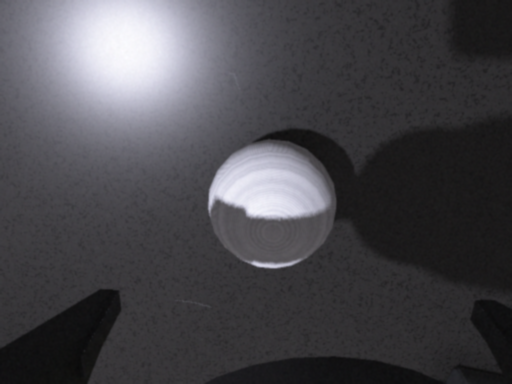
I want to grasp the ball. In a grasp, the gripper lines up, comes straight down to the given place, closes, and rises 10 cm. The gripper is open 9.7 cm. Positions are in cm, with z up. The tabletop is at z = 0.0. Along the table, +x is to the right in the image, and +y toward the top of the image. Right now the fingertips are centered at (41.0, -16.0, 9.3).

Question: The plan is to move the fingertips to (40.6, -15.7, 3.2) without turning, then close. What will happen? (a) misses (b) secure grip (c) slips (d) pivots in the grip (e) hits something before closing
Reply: b

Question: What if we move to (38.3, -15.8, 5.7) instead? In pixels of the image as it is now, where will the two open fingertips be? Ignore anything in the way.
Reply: (79, 232) and (348, 239)

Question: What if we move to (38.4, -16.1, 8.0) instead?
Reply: (50, 276) and (364, 284)

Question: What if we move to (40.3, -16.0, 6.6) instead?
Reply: (124, 251) and (411, 258)

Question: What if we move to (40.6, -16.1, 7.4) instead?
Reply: (128, 265) and (430, 274)
